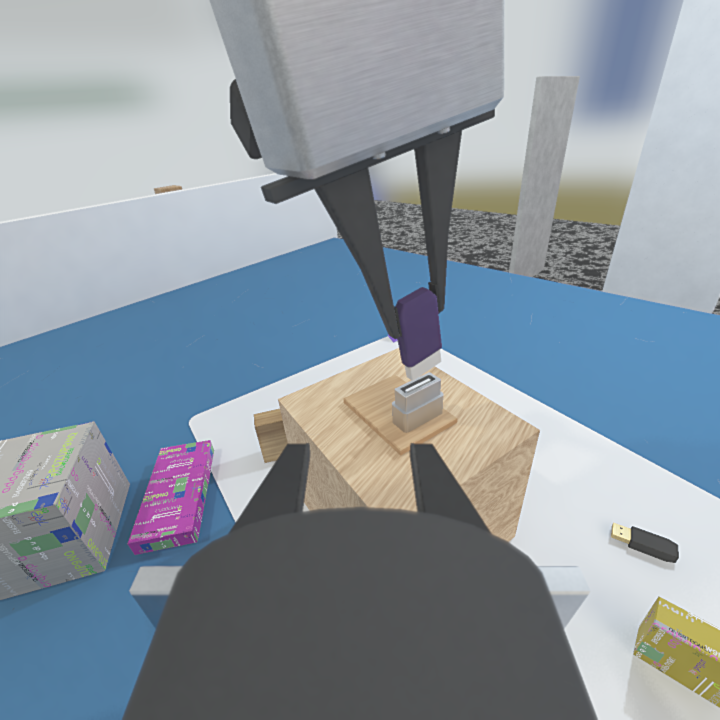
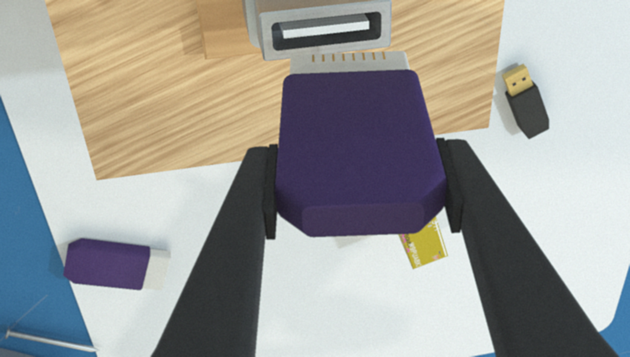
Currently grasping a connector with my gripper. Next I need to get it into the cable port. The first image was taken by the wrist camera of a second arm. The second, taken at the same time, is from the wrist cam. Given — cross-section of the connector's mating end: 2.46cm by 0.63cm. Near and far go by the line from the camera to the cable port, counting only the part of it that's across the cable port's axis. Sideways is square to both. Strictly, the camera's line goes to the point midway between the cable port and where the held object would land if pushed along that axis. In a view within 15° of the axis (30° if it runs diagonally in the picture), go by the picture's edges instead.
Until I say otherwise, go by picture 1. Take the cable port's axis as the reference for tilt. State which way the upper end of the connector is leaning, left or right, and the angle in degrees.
Left, 8 degrees
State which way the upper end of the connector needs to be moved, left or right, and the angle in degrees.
Right, 8 degrees
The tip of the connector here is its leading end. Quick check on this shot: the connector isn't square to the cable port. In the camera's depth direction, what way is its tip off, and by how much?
Away from the camera, 6°
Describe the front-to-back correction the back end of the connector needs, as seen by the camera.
Leaning away from the camera
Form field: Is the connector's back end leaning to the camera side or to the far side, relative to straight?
The back end leans 6° to the camera side.
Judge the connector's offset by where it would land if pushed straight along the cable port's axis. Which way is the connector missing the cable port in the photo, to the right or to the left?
It's missing it to the right.
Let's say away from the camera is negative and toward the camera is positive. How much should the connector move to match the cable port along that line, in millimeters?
-0.8 mm
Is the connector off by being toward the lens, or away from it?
Toward the lens, 0.8 mm.
